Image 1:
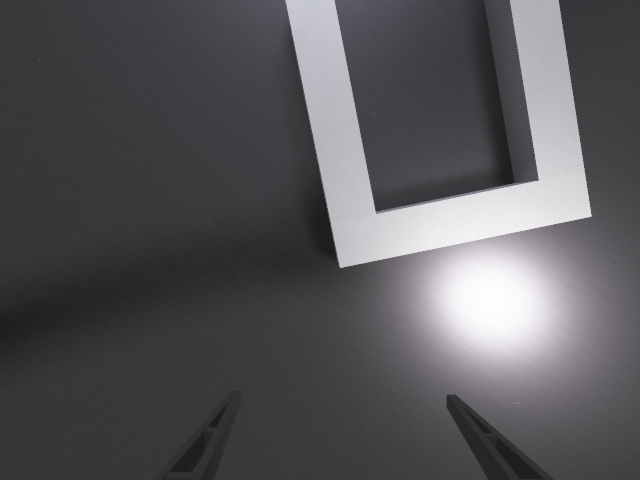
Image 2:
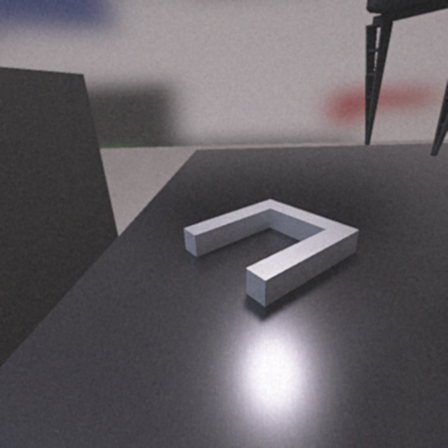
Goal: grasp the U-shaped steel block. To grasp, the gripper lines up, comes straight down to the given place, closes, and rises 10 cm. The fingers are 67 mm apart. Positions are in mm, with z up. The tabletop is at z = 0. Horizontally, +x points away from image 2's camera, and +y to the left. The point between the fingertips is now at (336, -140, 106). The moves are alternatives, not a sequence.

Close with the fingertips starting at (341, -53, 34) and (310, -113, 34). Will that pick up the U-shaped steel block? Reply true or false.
false

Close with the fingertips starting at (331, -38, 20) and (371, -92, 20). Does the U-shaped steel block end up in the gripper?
No

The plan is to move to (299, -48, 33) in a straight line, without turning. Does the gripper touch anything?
No.
